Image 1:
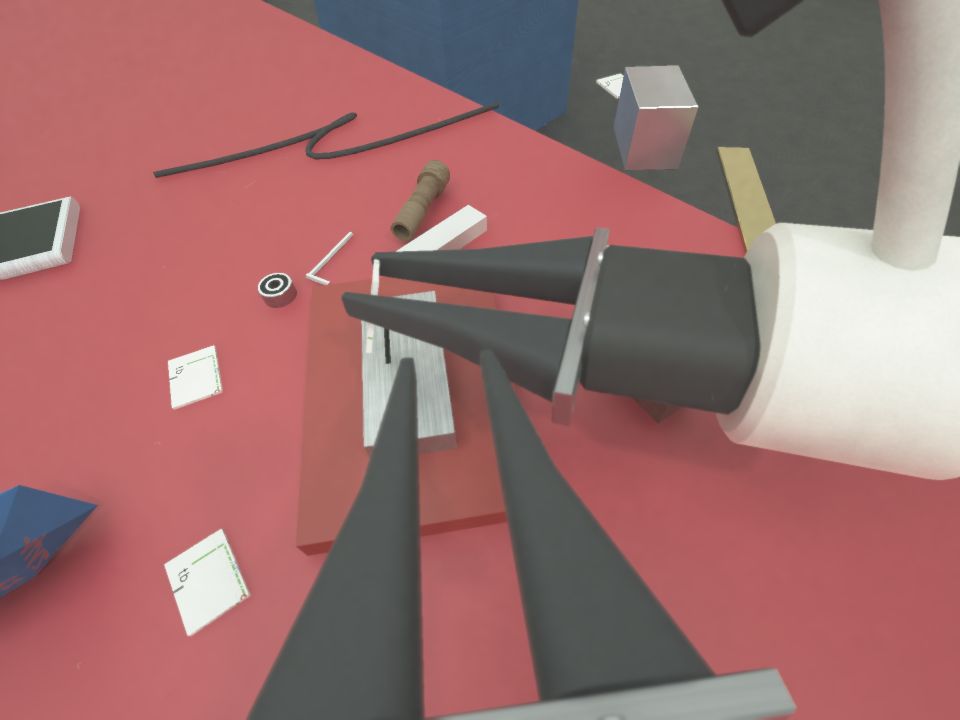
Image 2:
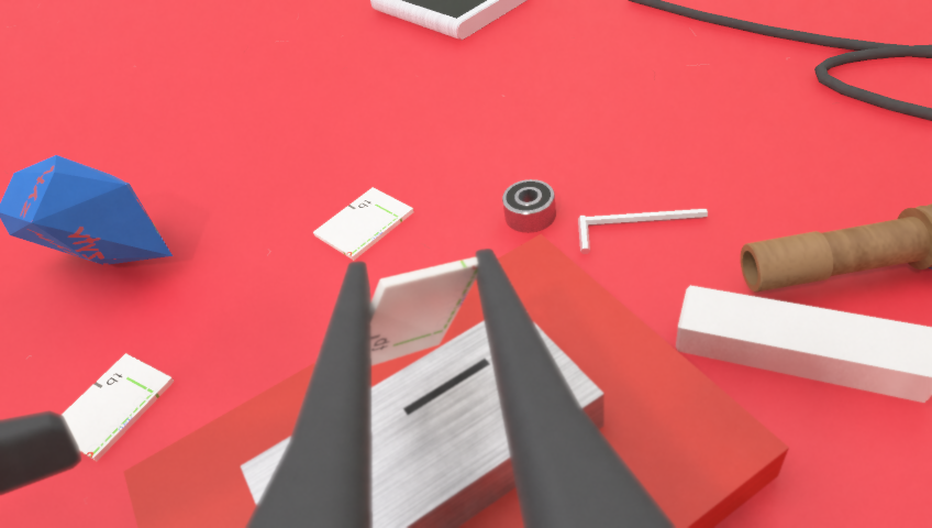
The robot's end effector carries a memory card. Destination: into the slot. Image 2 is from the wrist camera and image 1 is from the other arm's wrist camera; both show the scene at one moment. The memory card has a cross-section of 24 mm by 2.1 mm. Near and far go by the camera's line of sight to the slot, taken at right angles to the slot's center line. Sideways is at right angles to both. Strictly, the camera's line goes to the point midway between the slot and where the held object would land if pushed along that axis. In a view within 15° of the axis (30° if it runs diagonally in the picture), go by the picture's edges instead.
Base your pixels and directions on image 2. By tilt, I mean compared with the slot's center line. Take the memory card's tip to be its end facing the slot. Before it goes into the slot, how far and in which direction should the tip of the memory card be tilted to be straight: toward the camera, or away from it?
12° toward the camera

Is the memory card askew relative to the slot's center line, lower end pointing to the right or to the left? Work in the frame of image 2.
Left

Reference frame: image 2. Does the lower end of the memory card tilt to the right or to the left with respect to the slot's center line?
Left

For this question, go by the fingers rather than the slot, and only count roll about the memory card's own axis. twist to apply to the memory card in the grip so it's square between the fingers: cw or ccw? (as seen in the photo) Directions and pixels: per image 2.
cw

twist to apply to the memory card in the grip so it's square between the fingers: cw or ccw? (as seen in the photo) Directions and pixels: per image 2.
cw

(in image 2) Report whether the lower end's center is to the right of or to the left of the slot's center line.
Left

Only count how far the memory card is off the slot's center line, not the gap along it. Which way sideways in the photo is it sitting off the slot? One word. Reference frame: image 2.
left
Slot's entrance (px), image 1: (387, 342)
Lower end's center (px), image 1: (369, 339)
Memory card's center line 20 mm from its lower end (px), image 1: (373, 296)
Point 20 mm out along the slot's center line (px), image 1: (378, 314)
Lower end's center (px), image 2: (394, 354)
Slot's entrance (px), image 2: (447, 386)
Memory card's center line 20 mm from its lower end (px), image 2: (418, 305)
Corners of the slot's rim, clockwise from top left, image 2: (402, 408), (485, 357), (490, 364), (407, 415)
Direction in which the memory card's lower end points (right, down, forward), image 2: [-0.33, 0.63, 0.71]
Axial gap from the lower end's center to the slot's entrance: 14.8 mm
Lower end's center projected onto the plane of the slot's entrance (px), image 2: (407, 389)
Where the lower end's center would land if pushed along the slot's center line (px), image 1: (376, 359)
